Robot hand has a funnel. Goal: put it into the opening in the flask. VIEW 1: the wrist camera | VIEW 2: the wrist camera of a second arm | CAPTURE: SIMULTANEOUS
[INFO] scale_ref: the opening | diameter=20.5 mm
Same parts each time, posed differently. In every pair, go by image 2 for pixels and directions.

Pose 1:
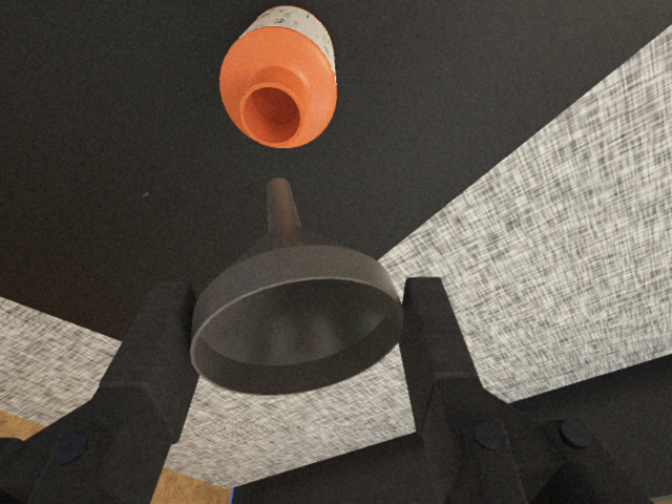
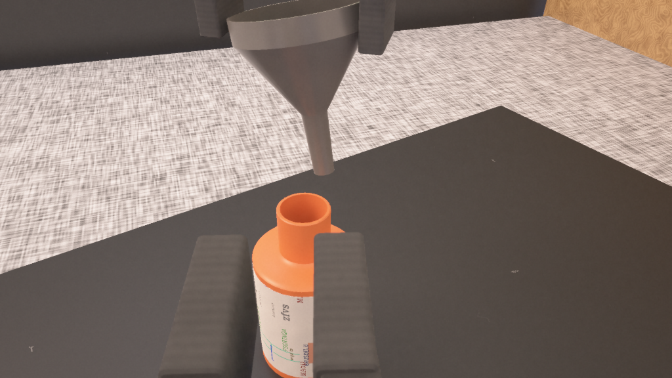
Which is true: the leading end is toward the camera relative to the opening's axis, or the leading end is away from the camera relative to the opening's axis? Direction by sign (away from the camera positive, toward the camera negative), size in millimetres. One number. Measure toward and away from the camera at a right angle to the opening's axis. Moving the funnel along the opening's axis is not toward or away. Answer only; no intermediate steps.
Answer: +27.2
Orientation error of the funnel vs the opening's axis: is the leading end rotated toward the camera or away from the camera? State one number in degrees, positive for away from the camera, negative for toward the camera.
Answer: -8

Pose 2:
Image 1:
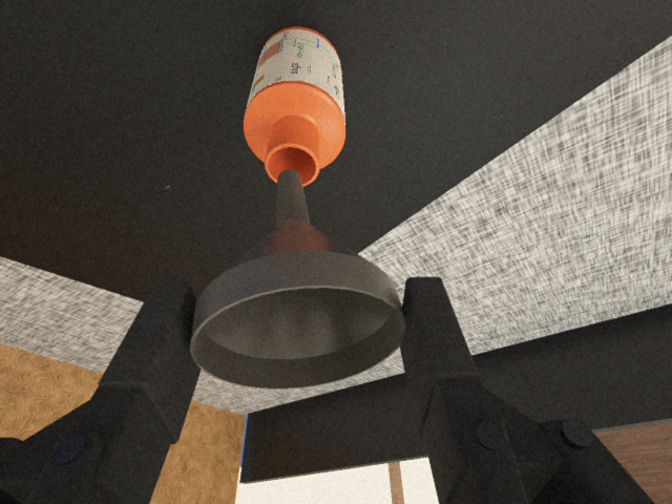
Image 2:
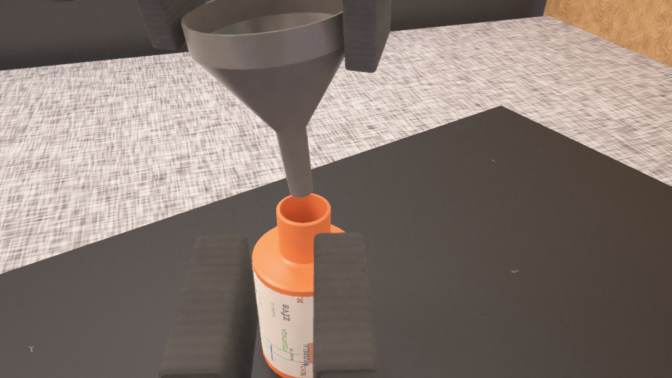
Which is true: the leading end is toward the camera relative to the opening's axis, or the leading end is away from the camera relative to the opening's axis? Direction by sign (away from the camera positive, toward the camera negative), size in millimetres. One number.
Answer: -2.5
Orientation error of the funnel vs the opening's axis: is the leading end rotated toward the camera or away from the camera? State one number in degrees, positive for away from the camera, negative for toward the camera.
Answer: -1
